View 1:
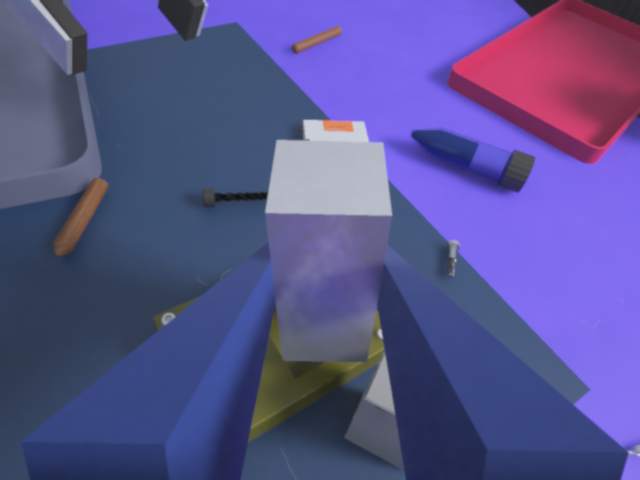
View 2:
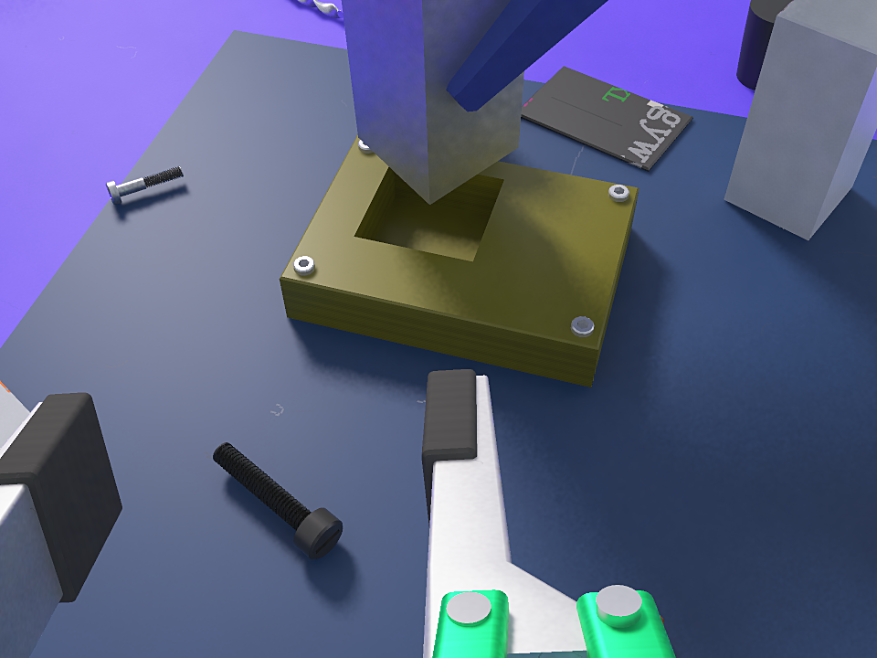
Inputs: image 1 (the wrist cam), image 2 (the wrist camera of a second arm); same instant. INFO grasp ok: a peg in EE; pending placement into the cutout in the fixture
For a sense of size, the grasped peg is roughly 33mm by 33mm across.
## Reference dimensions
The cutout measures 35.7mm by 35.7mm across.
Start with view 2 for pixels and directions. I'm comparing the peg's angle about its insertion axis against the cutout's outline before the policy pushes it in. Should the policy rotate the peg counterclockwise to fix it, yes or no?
Yes.
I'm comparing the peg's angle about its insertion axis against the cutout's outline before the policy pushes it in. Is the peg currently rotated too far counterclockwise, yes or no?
No.
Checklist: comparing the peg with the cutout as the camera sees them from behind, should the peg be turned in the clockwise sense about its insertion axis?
No
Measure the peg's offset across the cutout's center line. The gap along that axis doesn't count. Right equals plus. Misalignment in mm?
2.4 mm
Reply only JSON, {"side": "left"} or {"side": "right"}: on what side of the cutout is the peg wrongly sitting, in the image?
{"side": "right"}
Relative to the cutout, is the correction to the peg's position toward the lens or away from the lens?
Toward the lens
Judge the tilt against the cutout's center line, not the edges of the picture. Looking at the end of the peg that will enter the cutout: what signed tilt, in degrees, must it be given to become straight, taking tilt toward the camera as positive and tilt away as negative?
7.1°
